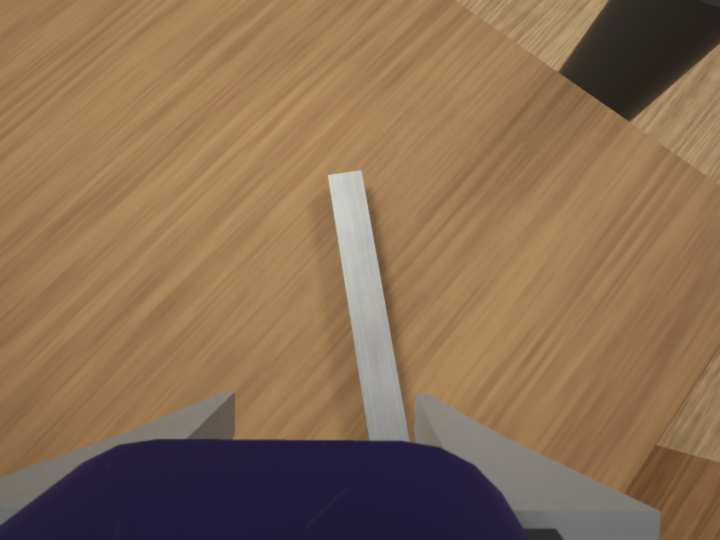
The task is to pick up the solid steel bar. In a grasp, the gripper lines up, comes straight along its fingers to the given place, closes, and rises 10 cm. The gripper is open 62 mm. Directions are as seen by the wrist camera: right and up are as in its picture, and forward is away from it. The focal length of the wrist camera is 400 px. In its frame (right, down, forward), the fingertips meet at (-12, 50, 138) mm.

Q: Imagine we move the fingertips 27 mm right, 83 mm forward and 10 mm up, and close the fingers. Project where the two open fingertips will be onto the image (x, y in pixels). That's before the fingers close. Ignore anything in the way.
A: (330, 340) and (442, 341)

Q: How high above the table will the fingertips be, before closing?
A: 9 mm

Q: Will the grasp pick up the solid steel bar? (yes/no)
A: yes
